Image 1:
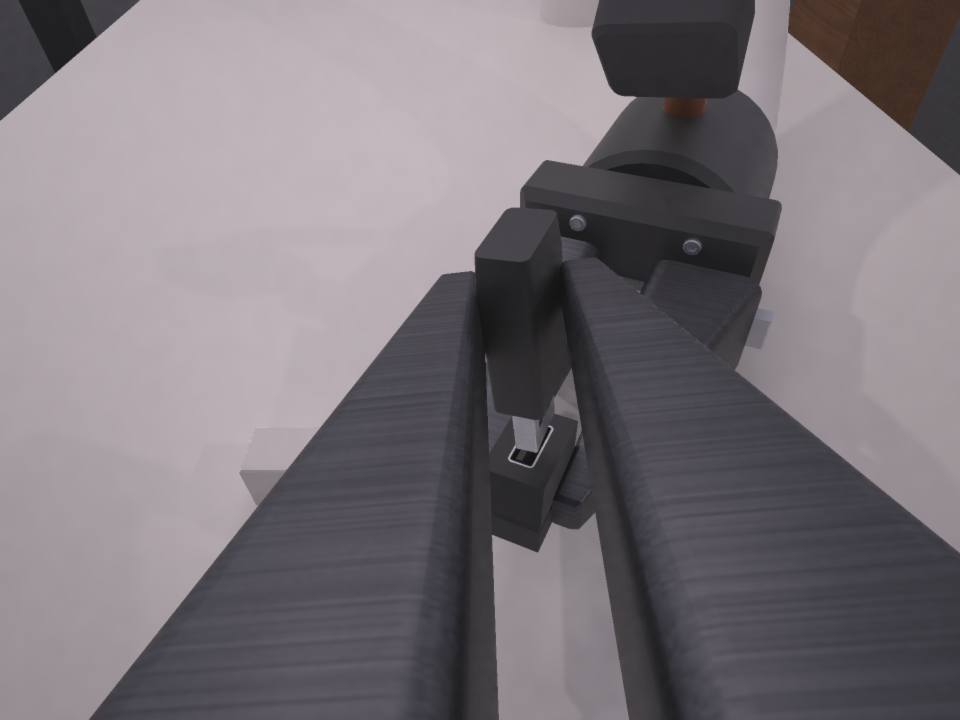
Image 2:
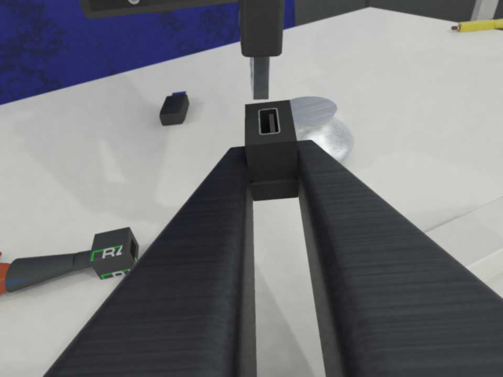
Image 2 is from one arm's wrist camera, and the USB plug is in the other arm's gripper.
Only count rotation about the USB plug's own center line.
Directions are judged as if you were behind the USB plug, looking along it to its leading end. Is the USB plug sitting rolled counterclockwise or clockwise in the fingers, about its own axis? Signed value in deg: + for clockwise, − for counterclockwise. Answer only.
22.6
